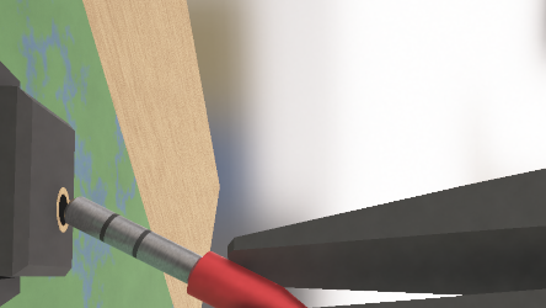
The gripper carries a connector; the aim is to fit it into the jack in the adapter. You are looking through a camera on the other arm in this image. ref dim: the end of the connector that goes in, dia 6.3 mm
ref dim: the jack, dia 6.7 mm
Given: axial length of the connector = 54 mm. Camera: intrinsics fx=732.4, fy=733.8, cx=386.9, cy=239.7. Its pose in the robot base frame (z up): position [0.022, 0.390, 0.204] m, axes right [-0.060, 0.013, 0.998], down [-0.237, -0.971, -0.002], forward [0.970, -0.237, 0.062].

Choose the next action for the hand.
Swing the connector's tail end 25 degrees toward the top of the picture and 13 degrees further from the camera, pivoting on its tip. Shift the connector 5.2 mm further from the camera. Then slide it straight in.

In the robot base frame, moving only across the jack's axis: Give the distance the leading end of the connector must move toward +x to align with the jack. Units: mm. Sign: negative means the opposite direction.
5.0

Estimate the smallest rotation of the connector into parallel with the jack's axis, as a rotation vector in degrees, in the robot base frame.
[-22, 17, 2]

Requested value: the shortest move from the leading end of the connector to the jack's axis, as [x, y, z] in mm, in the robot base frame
[5.0, -1.4, -0.4]
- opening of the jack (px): [63, 209]
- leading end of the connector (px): [71, 208]
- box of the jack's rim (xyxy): [58, 193, 67, 225]
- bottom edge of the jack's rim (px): [63, 225]
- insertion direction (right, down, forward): [-0.99, -0.01, -0.14]
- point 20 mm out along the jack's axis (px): [161, 211]
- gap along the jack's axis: 3.0 mm
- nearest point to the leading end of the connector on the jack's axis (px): [78, 210]
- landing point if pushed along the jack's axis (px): [55, 208]
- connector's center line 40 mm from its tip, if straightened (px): [268, 210]
